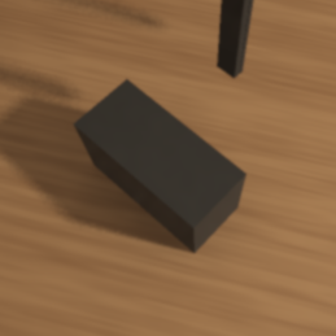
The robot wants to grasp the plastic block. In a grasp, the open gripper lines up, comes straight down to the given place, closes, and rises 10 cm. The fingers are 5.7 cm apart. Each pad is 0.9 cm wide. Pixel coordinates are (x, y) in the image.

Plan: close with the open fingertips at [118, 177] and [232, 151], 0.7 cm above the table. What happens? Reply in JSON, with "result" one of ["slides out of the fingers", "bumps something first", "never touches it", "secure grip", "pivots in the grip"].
{"result": "bumps something first"}
